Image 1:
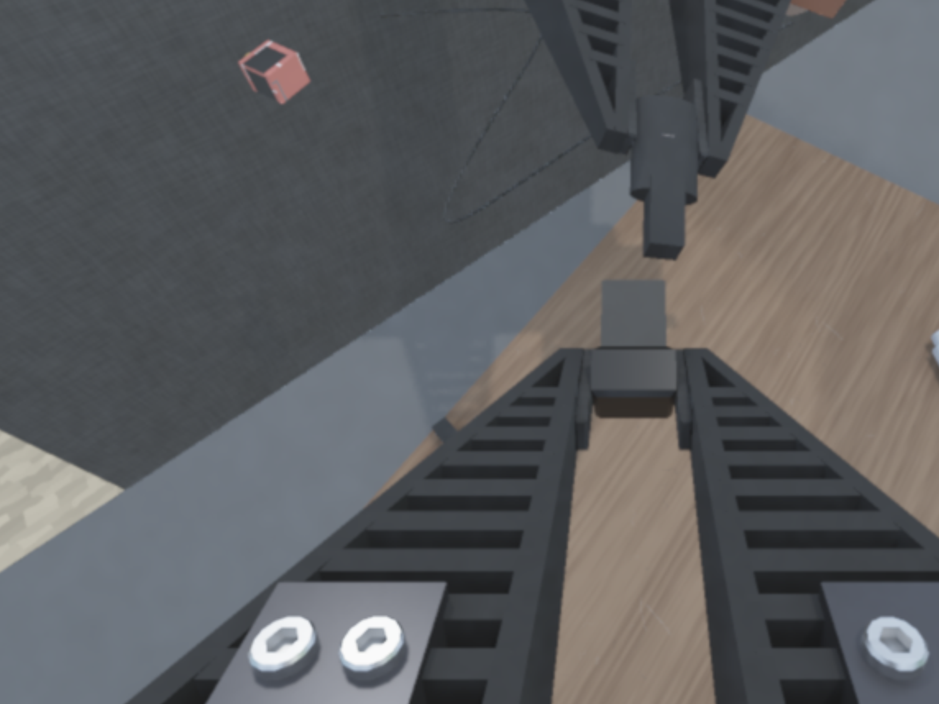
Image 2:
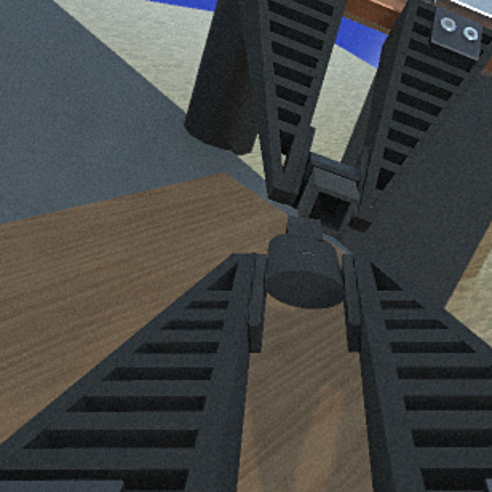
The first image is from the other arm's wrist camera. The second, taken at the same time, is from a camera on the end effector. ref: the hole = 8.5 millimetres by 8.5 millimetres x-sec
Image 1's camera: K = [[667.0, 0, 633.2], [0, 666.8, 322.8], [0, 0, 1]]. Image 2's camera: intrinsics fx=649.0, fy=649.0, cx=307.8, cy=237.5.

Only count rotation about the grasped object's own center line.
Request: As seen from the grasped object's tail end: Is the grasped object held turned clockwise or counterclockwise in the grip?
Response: Clockwise
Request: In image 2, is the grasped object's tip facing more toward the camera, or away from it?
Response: Away
